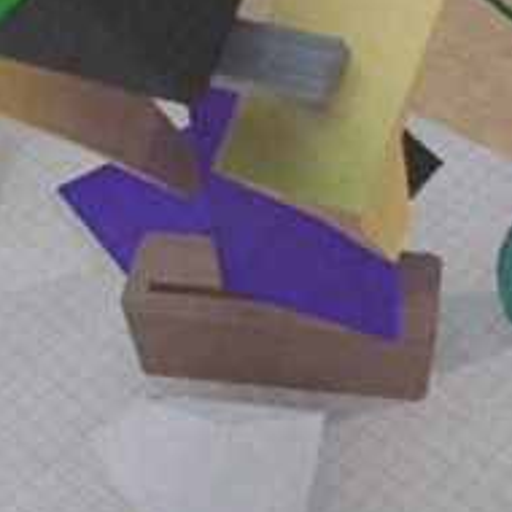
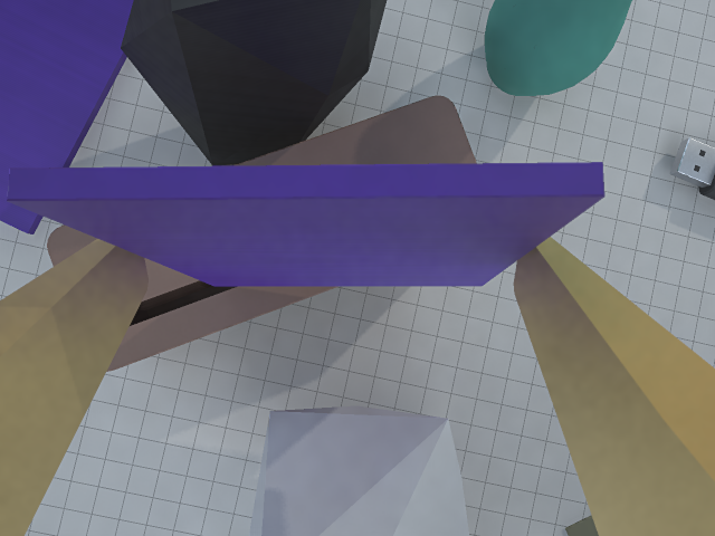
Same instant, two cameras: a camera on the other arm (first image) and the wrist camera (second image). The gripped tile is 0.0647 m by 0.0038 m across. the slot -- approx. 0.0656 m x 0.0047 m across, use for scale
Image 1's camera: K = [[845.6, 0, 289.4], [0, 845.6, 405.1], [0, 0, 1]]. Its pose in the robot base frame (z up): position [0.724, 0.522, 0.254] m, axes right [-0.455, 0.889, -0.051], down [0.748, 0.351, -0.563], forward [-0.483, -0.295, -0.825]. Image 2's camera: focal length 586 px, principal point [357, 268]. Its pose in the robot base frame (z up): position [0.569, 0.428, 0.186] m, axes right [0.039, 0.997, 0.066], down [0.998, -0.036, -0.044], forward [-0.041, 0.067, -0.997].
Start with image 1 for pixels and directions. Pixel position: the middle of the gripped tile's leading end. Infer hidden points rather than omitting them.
[307, 311]
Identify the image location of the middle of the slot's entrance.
[240, 294]
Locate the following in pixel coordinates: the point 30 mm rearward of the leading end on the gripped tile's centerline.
[299, 235]
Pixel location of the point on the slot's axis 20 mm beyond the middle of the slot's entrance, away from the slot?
[234, 252]
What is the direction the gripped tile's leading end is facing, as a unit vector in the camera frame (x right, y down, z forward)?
[0.10, 0.68, 0.73]
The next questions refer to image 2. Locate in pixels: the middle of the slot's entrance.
[238, 276]
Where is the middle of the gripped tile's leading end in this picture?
[346, 278]
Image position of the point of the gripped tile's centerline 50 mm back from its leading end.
[326, 237]
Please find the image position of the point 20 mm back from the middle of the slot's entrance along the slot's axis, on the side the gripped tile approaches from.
[226, 273]
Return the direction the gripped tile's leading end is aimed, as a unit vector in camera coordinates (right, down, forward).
[0.05, 0.15, 0.99]
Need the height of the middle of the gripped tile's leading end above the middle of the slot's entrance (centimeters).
0.6 cm
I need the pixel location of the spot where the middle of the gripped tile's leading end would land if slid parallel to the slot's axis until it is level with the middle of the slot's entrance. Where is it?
[345, 279]
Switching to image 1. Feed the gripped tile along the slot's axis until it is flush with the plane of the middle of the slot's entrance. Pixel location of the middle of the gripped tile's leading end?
[308, 323]
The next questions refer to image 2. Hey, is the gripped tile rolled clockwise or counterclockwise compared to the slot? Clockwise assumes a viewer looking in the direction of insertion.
clockwise
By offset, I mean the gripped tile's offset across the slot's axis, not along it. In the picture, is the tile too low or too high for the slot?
It's too low in the picture.
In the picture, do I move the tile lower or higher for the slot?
Move it higher in the picture.
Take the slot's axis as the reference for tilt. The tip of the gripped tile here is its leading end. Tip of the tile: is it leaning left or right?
Right.
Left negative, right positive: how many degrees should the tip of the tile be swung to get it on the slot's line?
-6°
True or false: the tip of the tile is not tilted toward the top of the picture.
True
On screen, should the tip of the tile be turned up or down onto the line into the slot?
up
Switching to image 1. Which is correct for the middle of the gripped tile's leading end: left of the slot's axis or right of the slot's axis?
right
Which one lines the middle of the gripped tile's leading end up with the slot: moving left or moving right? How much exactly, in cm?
left, 2.2 cm
